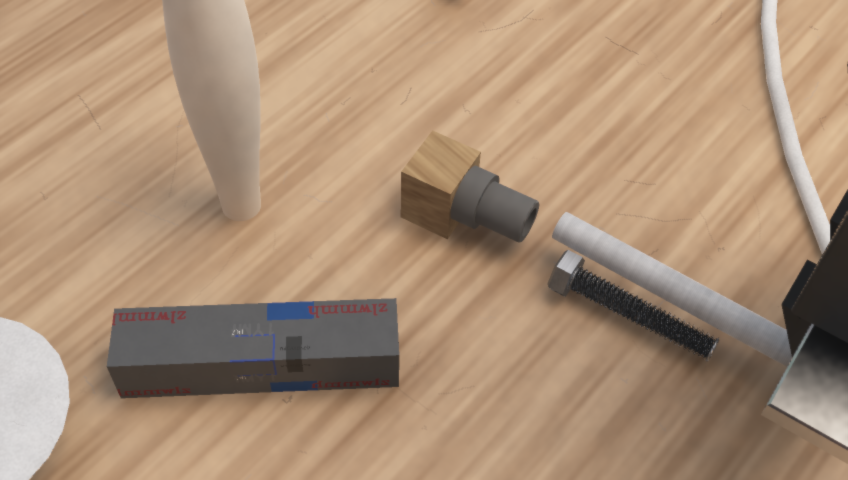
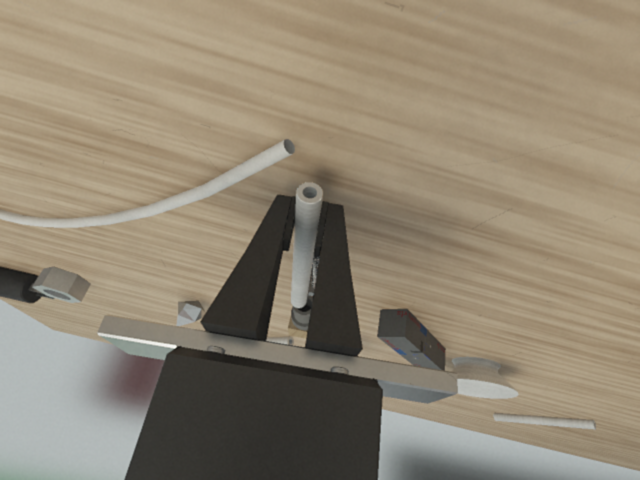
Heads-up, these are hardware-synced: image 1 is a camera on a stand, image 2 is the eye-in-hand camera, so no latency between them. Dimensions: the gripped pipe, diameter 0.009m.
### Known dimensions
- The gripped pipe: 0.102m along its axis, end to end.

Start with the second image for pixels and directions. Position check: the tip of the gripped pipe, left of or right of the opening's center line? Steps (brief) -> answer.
Tip at (298, 300), opening at (304, 304)
Gap along the axis ≈ 8.5 mm
Pushed straight in, it lands at (299, 305)
Its miss has a component of 5.1 px left
Scale that way ≈ 1.7 px/mm
Offset = 5.1 / 1.7 = 3.0 mm
Answer: left

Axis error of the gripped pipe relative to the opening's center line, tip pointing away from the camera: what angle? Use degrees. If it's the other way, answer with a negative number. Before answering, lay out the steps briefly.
If it were straight, the gripped pipe would be seen about 21° from end-on
It's seen about 20° from end-on
Its rear end leans 21 - 20 = 1° towards the camera, so its tip points away from the camera
Answer: 1
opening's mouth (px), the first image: (529, 222)
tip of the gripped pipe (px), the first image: (559, 225)
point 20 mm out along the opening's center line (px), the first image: (590, 250)
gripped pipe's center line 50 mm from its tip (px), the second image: (302, 261)
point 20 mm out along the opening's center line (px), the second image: (303, 291)
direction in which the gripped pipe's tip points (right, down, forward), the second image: [-0.08, 0.48, 0.87]
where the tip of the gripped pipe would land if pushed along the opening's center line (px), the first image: (534, 213)
